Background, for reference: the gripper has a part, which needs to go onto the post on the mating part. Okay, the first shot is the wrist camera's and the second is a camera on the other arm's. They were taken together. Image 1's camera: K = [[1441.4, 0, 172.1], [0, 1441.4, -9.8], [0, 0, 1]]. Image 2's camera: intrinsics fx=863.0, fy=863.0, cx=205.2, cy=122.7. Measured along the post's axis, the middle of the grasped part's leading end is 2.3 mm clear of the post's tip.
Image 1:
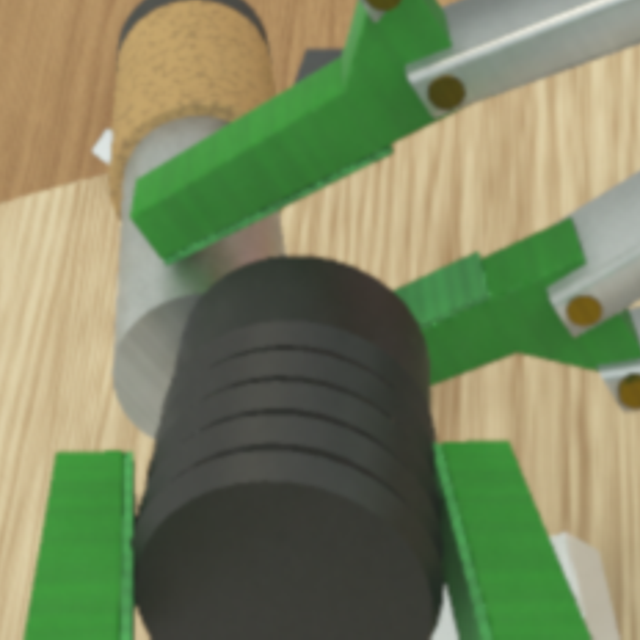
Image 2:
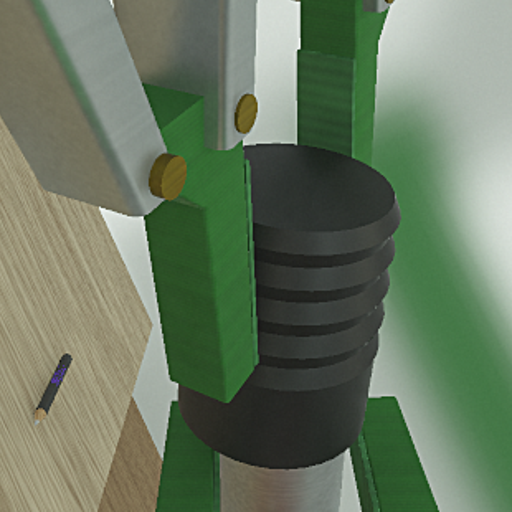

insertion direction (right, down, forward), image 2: [0.01, 0.87, 0.49]
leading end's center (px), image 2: (270, 400)
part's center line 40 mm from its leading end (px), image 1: (281, 599)
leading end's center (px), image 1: (303, 362)
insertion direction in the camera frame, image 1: [0.00, -0.35, 0.94]
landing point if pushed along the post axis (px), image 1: (301, 351)
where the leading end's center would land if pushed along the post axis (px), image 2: (269, 410)
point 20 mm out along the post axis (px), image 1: (212, 481)
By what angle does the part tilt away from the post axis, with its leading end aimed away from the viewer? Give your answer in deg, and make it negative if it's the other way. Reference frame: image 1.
+1
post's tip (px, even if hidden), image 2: (284, 359)
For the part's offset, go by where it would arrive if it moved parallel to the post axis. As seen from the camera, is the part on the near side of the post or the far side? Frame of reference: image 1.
near
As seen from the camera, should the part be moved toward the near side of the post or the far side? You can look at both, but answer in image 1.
far
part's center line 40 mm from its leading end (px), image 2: (295, 185)
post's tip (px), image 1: (207, 375)
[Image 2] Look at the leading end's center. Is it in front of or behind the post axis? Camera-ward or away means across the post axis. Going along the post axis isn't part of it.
in front
